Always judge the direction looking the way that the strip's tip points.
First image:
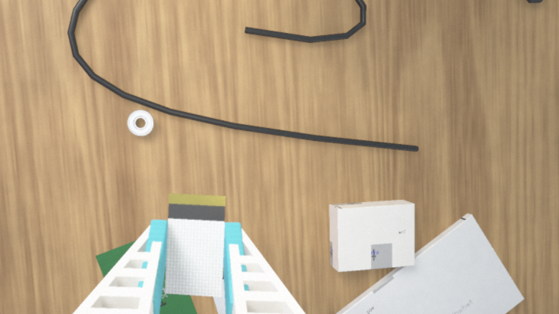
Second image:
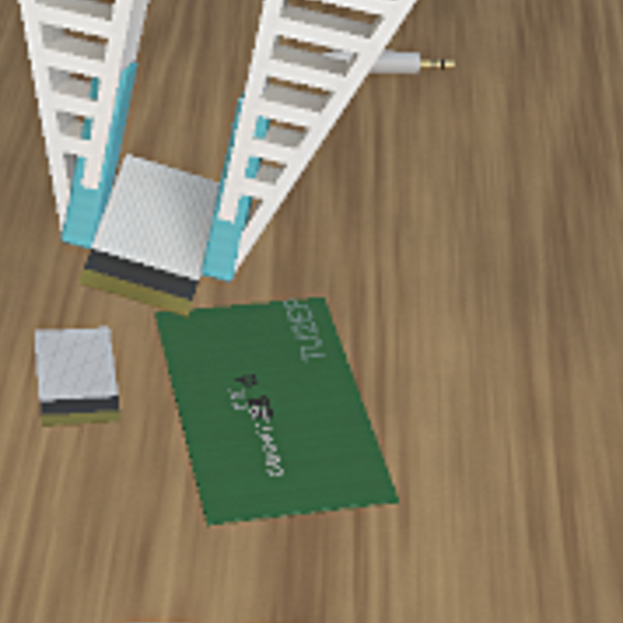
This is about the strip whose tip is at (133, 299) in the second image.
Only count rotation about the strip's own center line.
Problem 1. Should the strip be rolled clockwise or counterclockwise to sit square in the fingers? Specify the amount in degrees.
clockwise, 4.8 degrees

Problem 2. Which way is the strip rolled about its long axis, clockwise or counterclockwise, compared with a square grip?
counterclockwise
